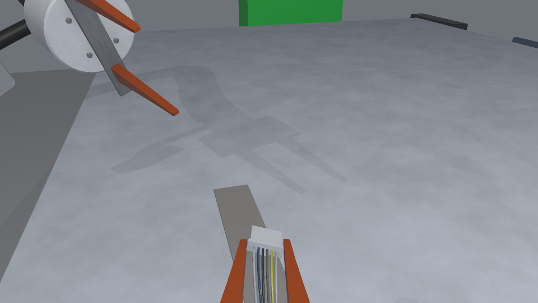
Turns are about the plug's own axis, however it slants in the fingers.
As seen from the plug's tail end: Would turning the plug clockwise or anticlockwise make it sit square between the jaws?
anticlockwise
